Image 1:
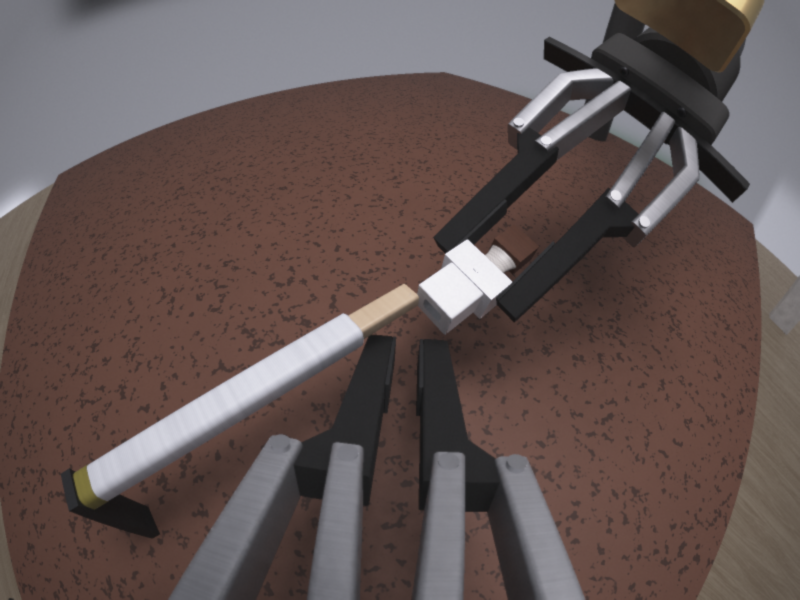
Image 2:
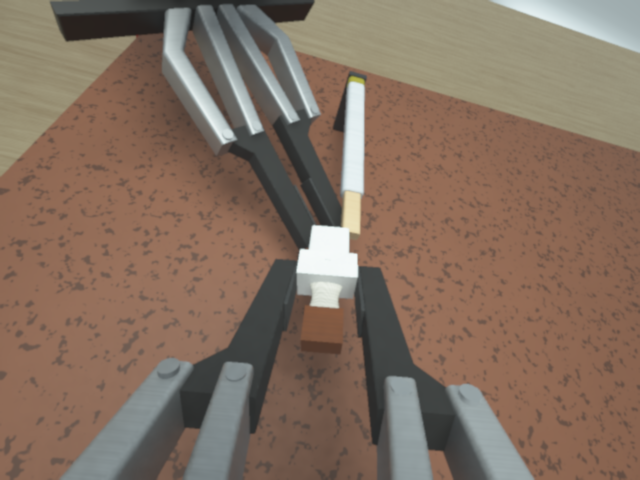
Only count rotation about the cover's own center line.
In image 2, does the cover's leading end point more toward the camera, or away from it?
Away
